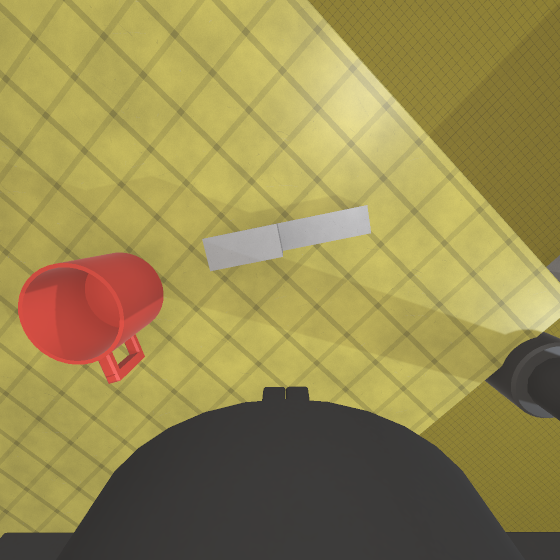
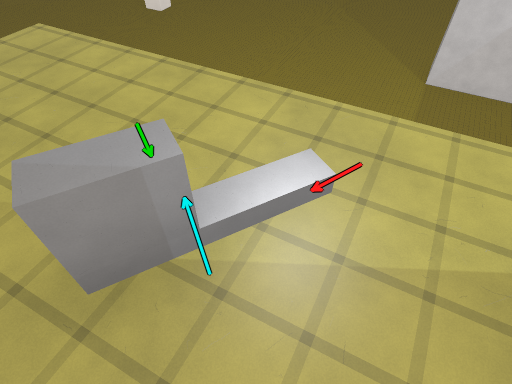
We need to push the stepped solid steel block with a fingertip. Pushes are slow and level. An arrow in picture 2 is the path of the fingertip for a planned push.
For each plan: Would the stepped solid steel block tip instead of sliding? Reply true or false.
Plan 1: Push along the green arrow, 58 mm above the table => true
